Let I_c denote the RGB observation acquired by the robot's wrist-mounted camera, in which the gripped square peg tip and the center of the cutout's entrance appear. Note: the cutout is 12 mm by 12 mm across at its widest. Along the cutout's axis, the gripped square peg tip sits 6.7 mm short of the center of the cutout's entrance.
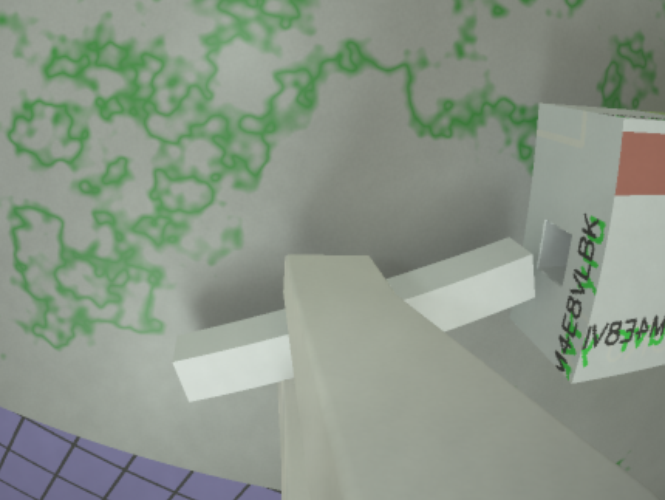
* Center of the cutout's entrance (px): [553, 252]

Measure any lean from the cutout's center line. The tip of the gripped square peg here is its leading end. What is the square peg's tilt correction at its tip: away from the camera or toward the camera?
The tip needs 5° away from the camera.
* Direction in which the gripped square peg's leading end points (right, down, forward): [0.96, -0.27, -0.04]

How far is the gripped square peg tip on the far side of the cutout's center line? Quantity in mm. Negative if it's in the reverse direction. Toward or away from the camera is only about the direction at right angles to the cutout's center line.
3.8

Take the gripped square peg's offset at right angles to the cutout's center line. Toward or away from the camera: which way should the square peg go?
Toward the camera

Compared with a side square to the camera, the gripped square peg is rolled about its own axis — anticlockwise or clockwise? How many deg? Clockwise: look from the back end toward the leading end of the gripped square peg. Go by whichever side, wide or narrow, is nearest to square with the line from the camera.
32° clockwise
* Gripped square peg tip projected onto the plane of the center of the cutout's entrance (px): [545, 265]
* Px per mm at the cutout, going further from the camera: 2.2

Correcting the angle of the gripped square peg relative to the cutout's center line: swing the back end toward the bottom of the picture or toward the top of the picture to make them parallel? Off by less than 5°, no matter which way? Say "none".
Up
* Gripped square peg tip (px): [522, 266]
